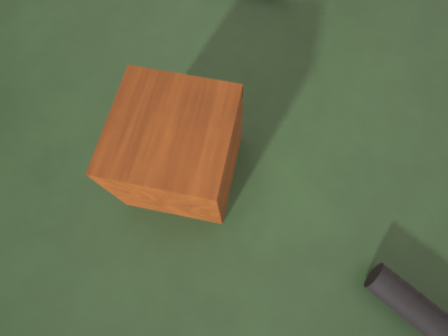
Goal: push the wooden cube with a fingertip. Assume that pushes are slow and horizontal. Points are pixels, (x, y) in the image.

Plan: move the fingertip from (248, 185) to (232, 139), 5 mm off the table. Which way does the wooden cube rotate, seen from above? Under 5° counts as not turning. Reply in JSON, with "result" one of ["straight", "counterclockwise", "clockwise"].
{"result": "counterclockwise"}

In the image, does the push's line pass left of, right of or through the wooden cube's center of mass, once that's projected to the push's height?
Right of it

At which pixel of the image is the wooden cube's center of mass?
(178, 150)
